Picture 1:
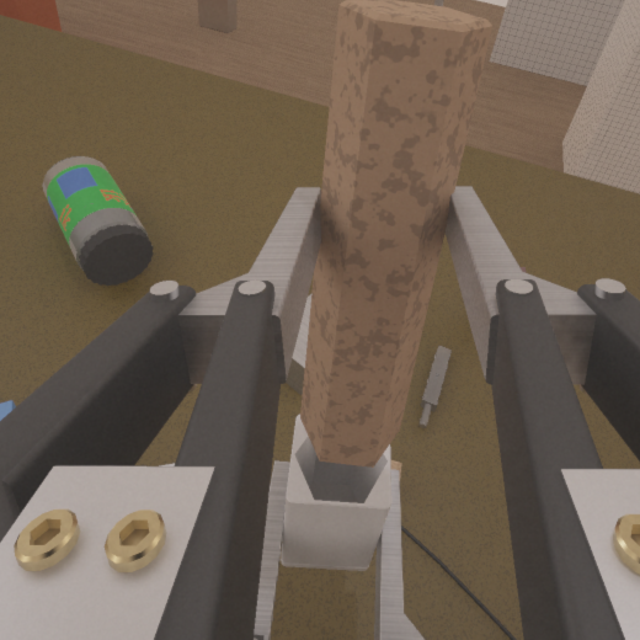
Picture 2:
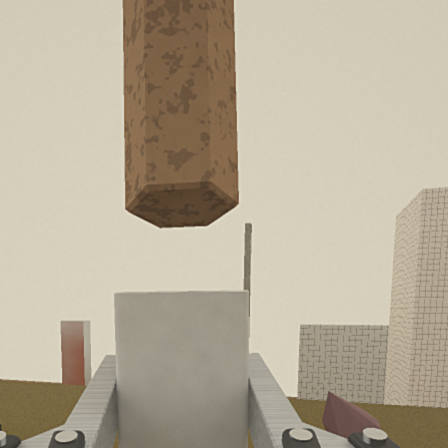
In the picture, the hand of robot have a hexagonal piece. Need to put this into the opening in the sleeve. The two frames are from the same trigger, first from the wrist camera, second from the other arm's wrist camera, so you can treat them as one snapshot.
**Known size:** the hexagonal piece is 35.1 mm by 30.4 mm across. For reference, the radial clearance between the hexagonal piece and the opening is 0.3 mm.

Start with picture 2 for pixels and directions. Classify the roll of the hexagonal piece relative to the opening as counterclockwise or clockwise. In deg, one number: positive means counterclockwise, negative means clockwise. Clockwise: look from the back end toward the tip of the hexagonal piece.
-3.0
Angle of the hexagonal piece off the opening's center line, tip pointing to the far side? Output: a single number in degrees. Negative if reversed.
-9.3
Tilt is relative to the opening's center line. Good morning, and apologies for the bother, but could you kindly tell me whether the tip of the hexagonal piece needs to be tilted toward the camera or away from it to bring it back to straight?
Away
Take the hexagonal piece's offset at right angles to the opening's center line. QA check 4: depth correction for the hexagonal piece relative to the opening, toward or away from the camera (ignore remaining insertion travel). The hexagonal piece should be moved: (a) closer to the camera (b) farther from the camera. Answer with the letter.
b
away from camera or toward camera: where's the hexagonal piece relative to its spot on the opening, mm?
toward camera, 1 mm
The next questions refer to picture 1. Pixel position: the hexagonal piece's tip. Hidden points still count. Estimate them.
[349, 426]
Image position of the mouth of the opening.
[341, 457]
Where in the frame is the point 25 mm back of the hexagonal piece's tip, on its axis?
[357, 375]
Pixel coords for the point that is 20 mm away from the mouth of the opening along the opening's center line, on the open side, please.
[347, 430]
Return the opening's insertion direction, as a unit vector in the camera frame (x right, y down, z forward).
[-0.13, 0.79, 0.59]
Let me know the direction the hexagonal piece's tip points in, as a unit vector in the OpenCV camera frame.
[-0.13, 0.88, 0.46]
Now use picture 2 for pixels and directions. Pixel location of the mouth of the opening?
[181, 293]
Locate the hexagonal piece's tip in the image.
[181, 210]
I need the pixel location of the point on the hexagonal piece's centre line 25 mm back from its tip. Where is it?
[180, 131]
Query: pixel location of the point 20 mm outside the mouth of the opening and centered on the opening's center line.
[180, 228]
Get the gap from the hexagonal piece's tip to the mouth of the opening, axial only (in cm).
2.5
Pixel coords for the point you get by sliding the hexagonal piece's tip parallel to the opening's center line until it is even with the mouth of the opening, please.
[182, 293]
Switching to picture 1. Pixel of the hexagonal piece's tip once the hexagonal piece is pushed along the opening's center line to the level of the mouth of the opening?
[342, 461]
